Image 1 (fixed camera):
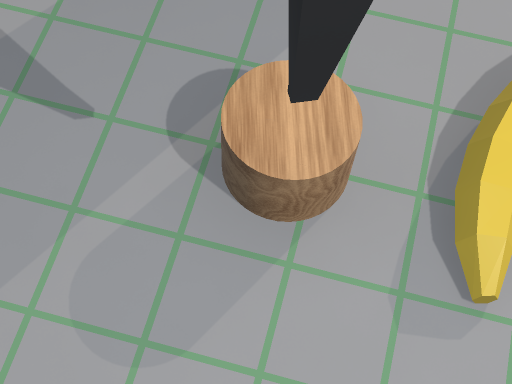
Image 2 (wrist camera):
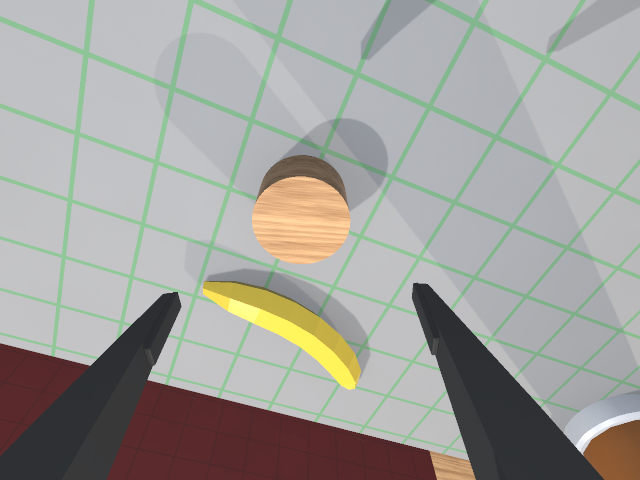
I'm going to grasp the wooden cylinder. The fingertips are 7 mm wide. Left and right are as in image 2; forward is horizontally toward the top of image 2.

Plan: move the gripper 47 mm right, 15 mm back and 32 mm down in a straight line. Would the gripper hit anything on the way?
No
